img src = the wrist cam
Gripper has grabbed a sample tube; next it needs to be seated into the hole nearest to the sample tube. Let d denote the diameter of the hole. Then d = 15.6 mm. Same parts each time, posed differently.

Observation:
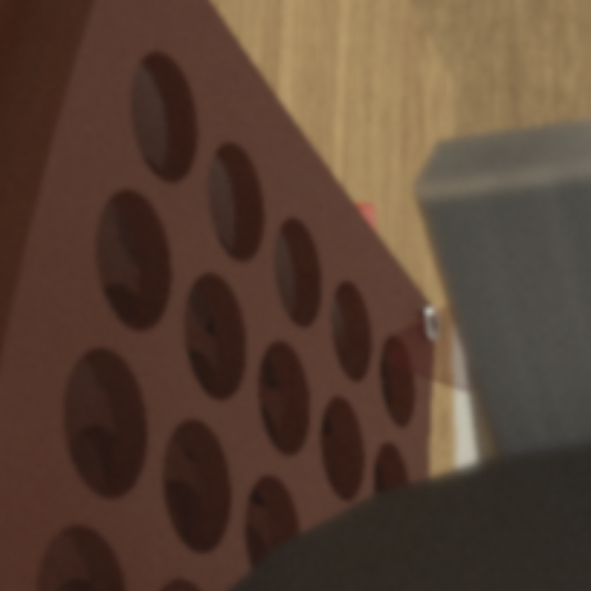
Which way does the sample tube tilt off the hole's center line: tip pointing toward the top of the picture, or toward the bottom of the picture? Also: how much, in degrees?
Up, 1°

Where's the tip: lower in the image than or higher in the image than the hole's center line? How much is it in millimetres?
Lower, 3.8 mm
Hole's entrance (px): [216, 336]
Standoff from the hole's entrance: 22.1 mm

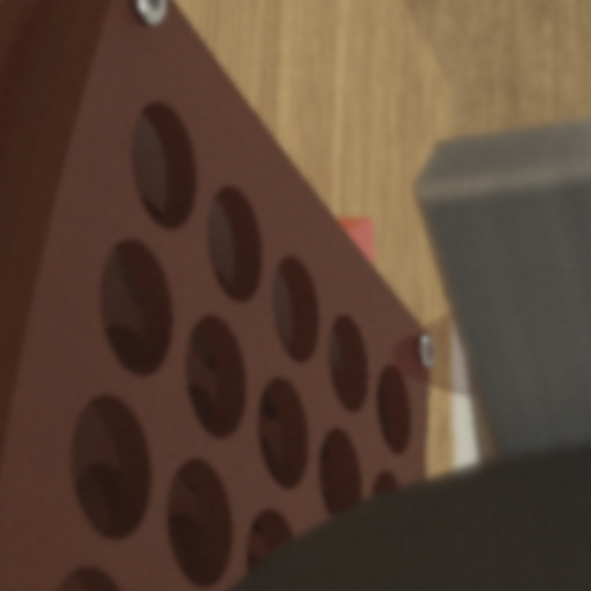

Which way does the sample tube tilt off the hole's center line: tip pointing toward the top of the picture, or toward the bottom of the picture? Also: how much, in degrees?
0°

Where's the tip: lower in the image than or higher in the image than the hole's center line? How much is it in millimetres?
Higher, 0.1 mm
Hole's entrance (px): [217, 376]
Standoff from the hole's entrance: 24.9 mm

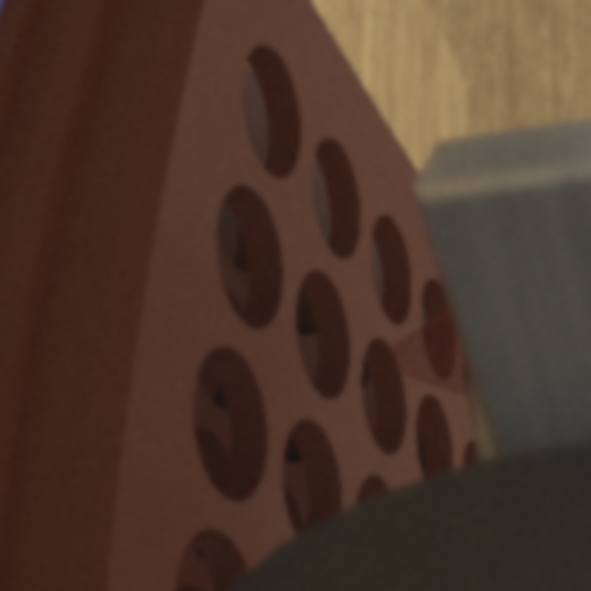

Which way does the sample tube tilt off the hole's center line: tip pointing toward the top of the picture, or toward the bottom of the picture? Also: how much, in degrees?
Up, 1°

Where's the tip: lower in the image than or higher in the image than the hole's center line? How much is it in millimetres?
Lower, 3.8 mm
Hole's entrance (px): [324, 334]
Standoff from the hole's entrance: 8.3 mm

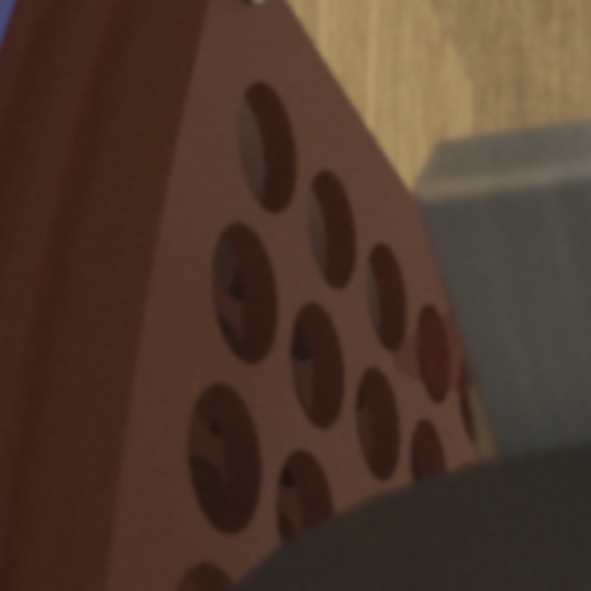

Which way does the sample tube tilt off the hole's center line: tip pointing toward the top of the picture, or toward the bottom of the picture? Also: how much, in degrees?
0°

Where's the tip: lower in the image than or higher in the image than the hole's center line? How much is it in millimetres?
0.0 mm
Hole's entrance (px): [318, 365]
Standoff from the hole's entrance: 10.6 mm

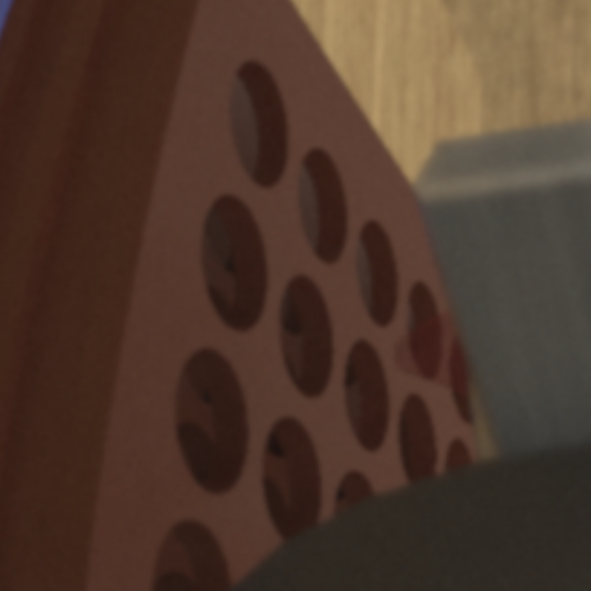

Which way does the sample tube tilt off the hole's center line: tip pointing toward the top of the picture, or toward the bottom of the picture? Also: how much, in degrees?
0°

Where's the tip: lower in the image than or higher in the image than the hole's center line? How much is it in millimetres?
Lower, 3.3 mm
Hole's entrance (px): [307, 336]
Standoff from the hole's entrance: 13.5 mm

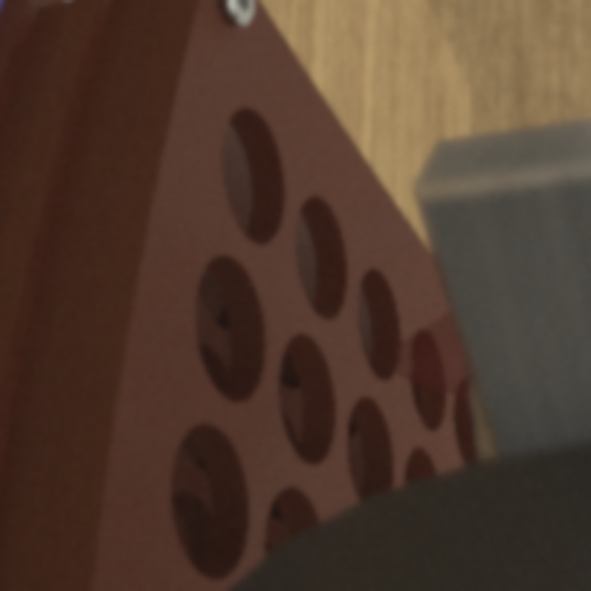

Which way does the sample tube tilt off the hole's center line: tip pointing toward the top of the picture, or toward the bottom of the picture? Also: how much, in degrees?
0°

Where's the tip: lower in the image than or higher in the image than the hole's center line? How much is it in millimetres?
Higher, 3.6 mm
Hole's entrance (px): [308, 399]
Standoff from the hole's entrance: 10.5 mm

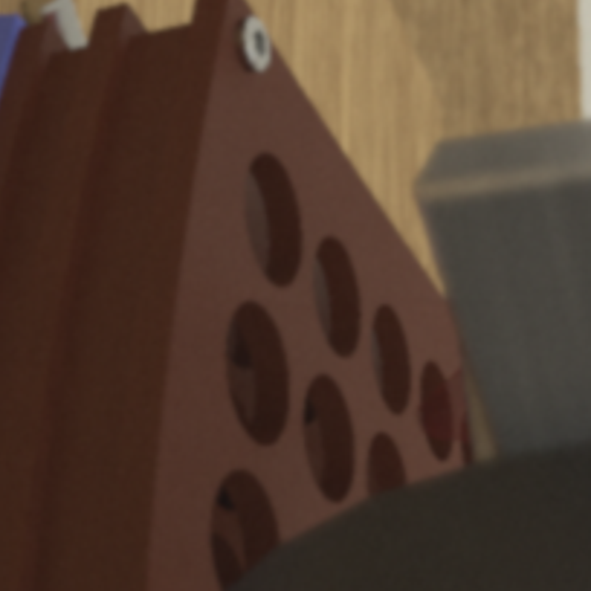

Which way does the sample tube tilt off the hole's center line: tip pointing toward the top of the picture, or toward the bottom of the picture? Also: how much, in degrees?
Down, 9°

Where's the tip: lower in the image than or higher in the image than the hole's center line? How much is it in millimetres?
Higher, 0.9 mm
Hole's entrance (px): [330, 438]
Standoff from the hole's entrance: 10.4 mm

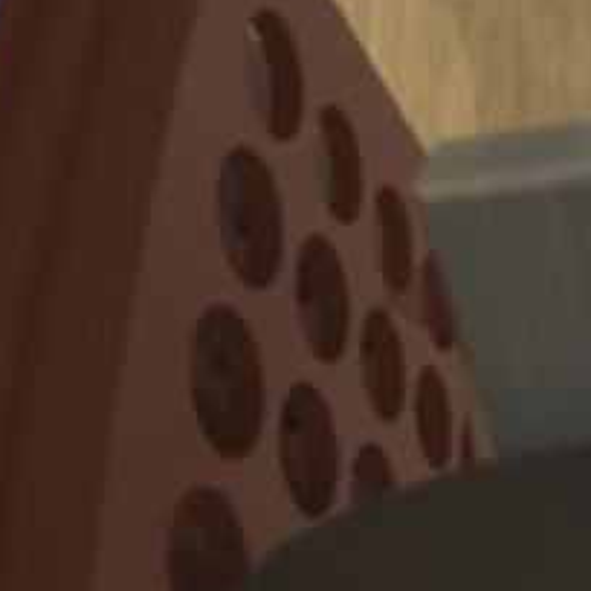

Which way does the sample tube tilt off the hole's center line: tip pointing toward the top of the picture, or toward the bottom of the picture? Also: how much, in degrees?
Up, 11°

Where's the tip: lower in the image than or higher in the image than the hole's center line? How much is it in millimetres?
0.0 mm
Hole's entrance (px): [323, 299]
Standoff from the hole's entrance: 8.5 mm
